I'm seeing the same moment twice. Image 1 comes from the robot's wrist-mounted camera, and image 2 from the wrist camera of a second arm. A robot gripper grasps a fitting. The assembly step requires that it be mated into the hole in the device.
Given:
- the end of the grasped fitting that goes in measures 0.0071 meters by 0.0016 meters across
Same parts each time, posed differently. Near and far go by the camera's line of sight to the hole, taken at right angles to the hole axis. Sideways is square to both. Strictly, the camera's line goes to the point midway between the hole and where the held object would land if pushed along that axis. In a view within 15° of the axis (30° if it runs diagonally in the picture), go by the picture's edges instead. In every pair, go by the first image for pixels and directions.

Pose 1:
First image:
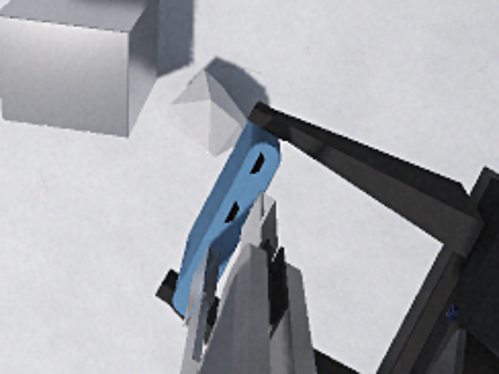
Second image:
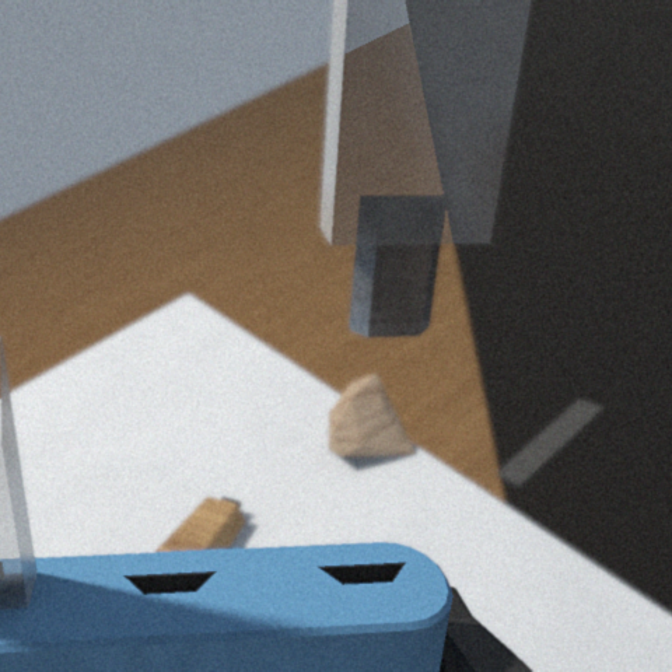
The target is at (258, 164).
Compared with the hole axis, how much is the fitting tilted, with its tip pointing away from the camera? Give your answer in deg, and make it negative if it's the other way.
0

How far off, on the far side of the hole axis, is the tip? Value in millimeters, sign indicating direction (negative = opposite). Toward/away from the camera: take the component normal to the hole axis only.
0
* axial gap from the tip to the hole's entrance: 27 mm

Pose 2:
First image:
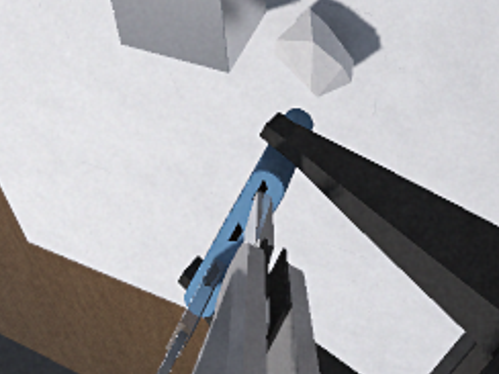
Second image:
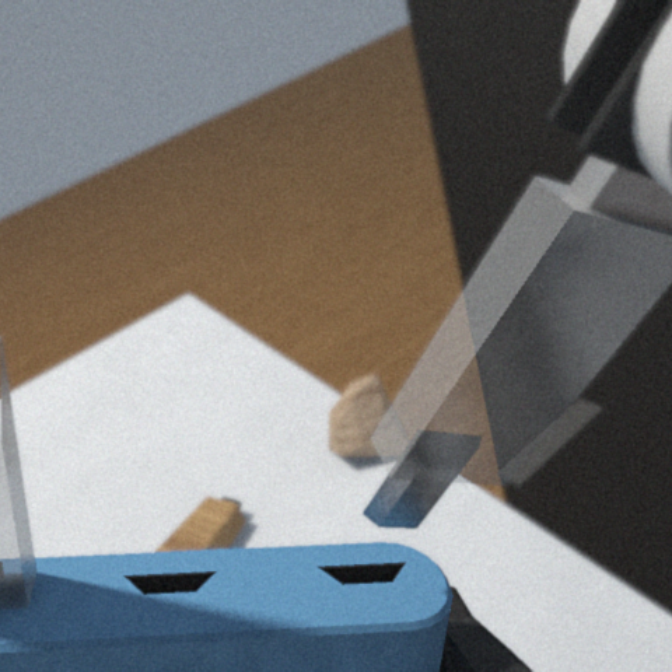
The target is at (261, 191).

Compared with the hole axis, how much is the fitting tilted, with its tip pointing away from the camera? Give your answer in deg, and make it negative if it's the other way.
+18

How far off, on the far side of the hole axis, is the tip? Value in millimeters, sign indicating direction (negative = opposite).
-2
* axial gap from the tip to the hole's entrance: 7 mm

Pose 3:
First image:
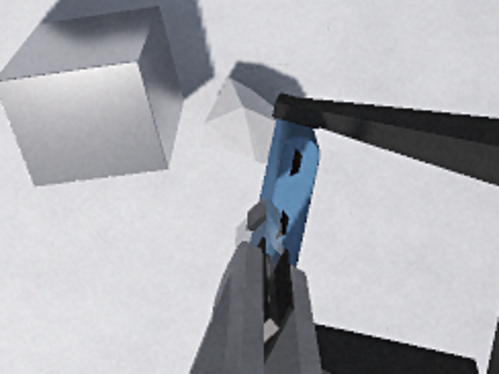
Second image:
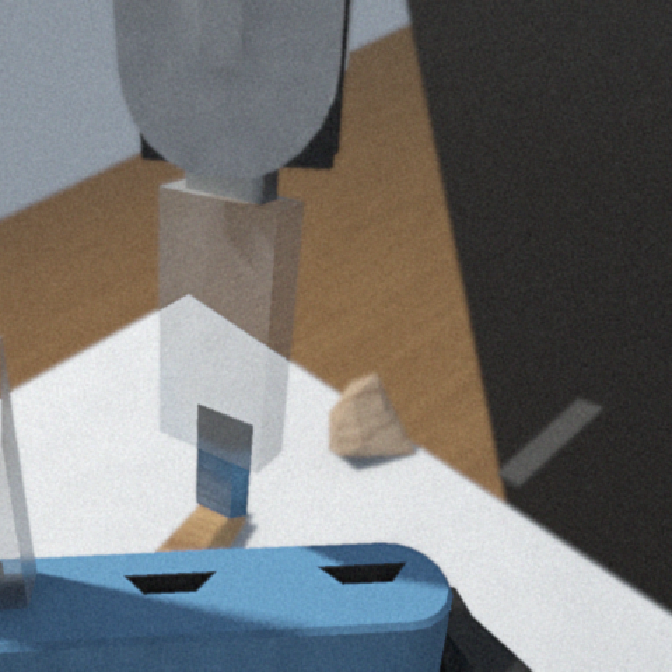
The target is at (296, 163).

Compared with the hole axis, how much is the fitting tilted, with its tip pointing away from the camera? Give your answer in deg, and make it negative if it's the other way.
+2

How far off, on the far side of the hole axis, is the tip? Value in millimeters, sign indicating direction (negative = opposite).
+11
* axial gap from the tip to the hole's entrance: 2 mm

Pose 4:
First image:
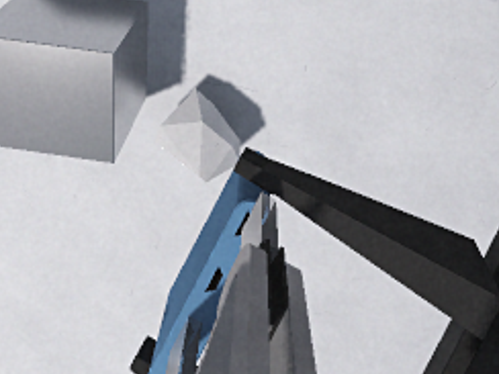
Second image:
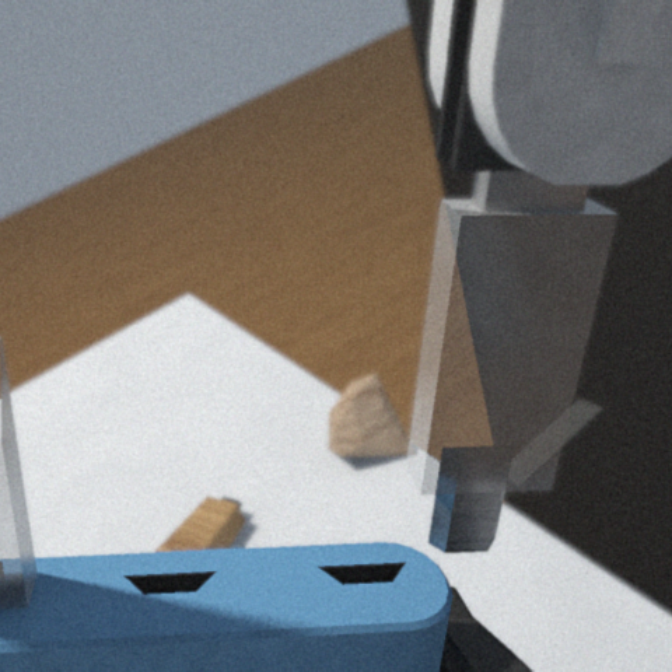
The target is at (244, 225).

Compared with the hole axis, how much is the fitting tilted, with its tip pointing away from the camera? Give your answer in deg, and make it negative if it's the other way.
0

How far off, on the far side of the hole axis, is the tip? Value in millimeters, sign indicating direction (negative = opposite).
-9
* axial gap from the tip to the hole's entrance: 3 mm

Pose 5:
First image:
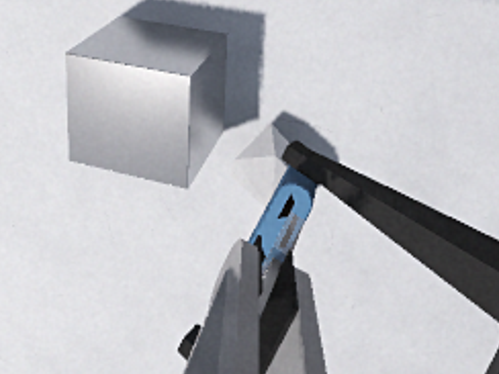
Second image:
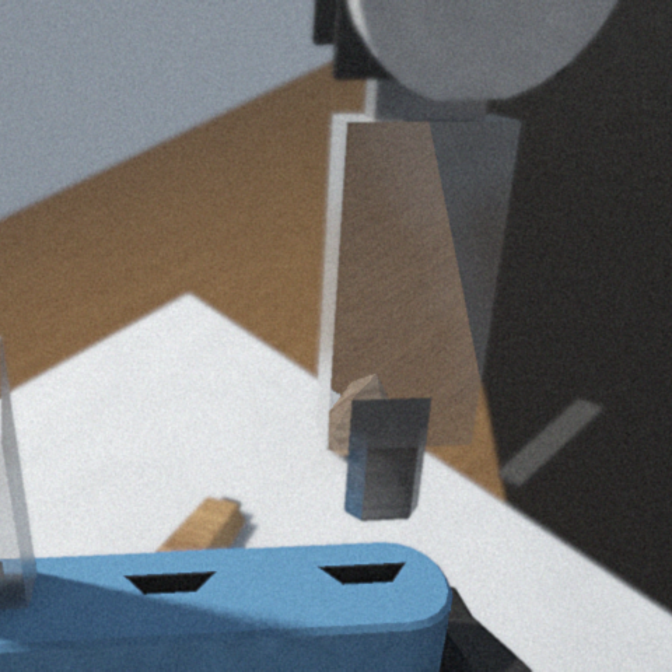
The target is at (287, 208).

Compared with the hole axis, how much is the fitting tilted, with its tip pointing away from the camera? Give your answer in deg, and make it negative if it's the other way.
+1

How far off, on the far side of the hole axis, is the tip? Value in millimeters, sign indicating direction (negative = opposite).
0
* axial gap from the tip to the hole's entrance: 10 mm

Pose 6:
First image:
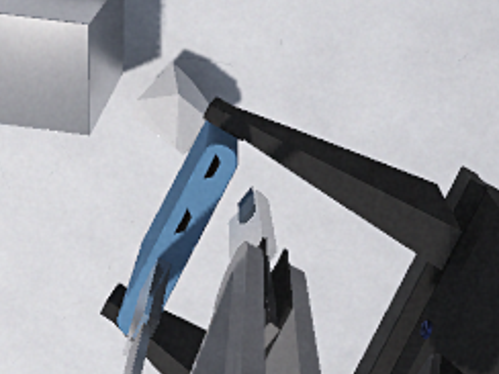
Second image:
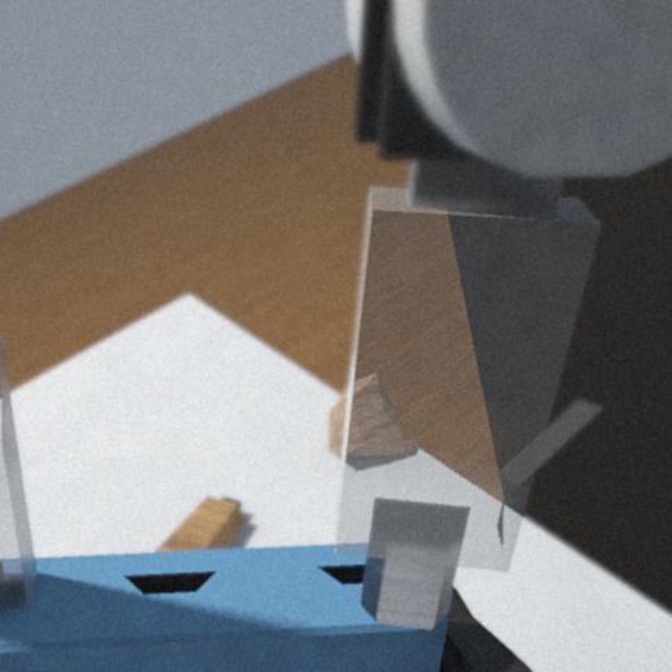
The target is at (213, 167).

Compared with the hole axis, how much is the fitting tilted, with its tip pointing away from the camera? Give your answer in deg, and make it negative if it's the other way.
-1

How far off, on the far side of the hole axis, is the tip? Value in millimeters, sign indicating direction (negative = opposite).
+5
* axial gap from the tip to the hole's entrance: 7 mm
